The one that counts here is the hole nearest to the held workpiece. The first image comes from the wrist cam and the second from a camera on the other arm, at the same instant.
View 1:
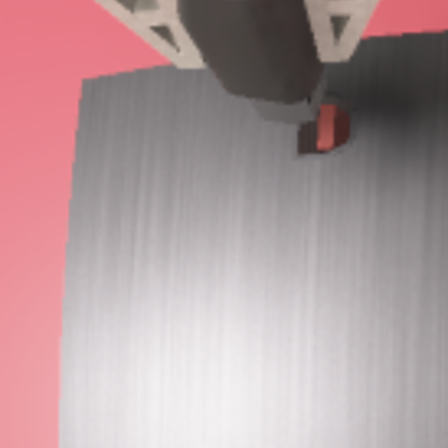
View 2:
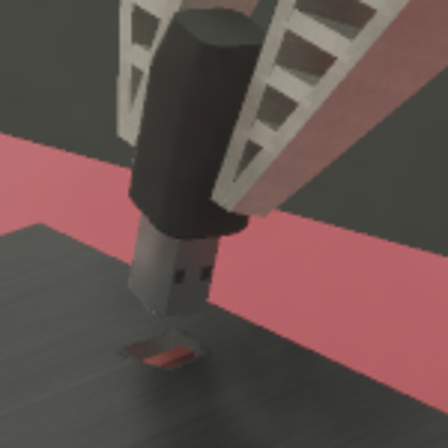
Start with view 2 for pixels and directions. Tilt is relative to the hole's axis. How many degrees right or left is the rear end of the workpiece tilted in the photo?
10° right.

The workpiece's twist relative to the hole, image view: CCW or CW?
CW

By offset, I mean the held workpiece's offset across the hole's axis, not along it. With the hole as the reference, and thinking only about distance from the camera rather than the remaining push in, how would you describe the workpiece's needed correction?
Closer to the camera

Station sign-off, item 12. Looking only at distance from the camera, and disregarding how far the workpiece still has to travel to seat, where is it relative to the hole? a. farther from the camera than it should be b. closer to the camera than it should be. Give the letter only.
a

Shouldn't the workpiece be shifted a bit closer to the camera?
Yes

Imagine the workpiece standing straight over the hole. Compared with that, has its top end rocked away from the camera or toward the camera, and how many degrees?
Toward the camera, 5 degrees.
